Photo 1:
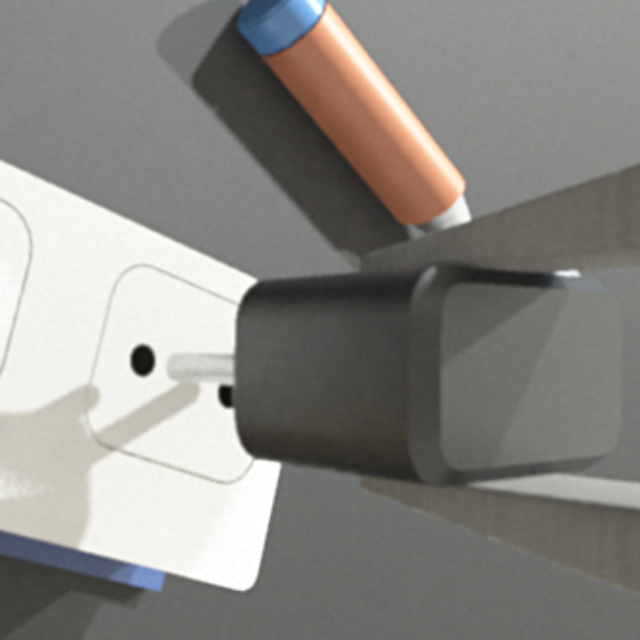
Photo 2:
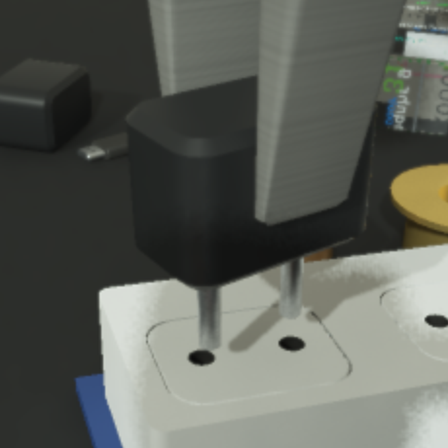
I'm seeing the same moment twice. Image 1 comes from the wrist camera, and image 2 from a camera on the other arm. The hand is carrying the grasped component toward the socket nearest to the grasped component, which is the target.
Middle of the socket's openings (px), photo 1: [187, 377]
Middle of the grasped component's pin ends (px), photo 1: [219, 366]
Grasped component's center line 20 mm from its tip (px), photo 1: [333, 369]
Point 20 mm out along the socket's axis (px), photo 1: [288, 380]
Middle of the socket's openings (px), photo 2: [247, 350]
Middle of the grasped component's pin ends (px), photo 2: [251, 329]
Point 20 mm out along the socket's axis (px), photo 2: [252, 261]
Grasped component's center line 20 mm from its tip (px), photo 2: [252, 237]
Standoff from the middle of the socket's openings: 6.2 mm
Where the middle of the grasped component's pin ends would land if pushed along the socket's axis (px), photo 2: [249, 356]
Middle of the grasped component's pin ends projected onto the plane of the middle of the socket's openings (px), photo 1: [190, 366]
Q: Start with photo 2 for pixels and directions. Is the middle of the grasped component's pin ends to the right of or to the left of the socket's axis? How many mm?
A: 0.5 mm right
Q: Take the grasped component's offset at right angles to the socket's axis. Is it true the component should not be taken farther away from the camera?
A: No
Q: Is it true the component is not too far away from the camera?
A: Yes
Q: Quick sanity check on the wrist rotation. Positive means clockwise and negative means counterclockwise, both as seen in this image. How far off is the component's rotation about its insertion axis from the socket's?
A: -17°
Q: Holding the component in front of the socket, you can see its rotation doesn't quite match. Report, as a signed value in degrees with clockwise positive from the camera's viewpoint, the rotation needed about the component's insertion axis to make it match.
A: +17 degrees
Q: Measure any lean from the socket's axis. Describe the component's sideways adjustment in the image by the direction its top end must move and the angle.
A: Right, 2°
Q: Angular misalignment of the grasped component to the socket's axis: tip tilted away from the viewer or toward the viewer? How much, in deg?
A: 1° away
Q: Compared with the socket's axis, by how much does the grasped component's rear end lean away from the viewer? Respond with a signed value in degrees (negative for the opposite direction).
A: -1
